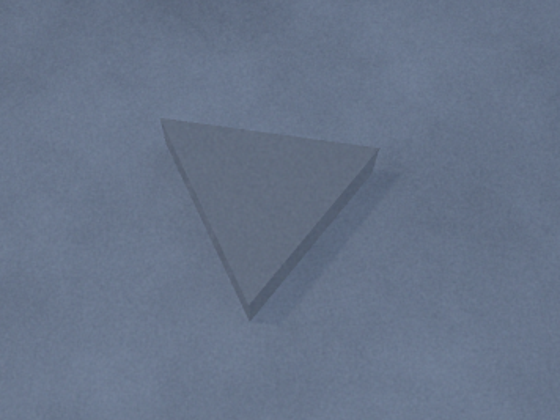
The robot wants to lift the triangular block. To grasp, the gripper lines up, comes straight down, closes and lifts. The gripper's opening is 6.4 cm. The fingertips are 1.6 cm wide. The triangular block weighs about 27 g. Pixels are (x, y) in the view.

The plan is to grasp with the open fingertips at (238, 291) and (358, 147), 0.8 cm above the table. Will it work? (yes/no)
no
